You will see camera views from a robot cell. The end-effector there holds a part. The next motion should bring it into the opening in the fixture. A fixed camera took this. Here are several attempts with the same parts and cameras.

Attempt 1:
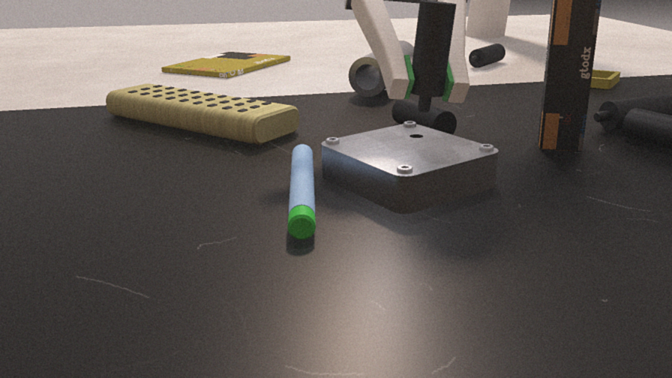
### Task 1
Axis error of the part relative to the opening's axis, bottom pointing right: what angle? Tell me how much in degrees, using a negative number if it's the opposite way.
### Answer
-6

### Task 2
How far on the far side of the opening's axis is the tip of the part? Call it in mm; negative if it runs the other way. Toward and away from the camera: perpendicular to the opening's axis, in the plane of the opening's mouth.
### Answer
6

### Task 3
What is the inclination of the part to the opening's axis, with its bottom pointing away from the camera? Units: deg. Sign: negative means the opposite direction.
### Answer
-2

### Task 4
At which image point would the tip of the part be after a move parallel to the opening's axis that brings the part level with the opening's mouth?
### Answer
(422, 132)

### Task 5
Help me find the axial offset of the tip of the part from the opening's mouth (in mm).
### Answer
11

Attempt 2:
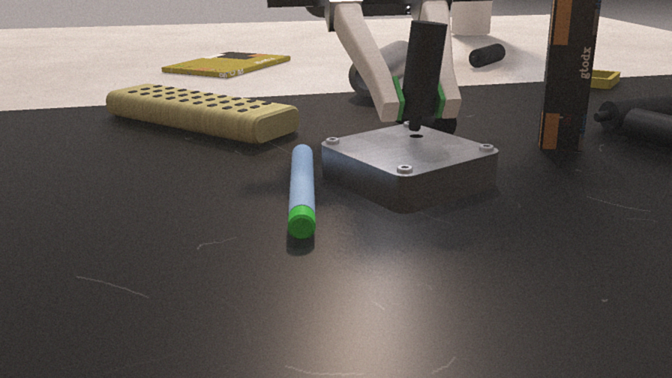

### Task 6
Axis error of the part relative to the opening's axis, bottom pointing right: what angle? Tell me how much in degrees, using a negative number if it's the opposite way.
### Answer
-6

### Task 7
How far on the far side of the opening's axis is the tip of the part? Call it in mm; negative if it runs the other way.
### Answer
2

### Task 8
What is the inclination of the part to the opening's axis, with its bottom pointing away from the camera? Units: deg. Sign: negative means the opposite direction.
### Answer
-2

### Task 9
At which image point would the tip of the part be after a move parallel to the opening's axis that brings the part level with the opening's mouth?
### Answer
(413, 134)

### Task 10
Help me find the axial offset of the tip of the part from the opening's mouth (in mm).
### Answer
2

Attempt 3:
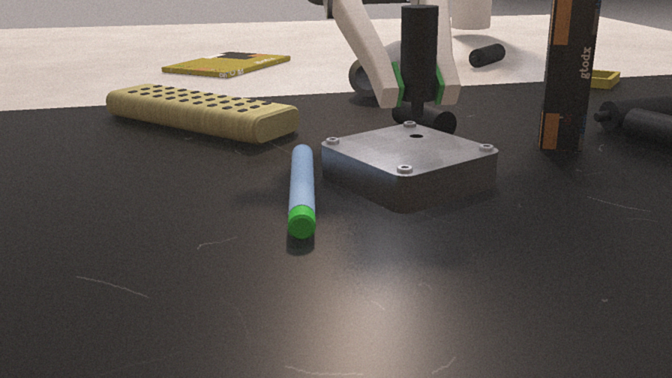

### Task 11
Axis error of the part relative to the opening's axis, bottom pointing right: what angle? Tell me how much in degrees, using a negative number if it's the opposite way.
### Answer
0

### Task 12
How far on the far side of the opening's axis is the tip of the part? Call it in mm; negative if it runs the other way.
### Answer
0

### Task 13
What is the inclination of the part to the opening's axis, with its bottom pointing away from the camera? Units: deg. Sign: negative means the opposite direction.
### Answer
0

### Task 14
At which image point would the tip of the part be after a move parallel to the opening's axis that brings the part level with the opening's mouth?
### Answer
(416, 136)

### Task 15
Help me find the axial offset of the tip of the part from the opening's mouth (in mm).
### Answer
9

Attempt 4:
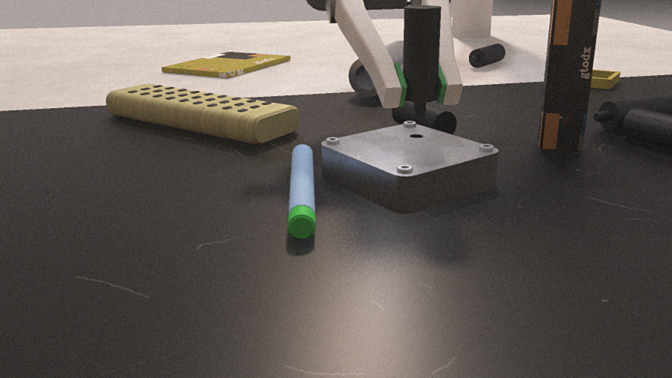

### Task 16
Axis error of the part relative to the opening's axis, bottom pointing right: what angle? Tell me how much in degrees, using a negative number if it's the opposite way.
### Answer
0

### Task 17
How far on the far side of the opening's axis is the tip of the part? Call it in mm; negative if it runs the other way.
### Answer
3

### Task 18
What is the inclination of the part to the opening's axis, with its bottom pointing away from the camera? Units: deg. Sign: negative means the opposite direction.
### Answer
0

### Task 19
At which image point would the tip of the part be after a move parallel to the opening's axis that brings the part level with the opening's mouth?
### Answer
(418, 134)

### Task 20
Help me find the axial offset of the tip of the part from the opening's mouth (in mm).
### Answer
9
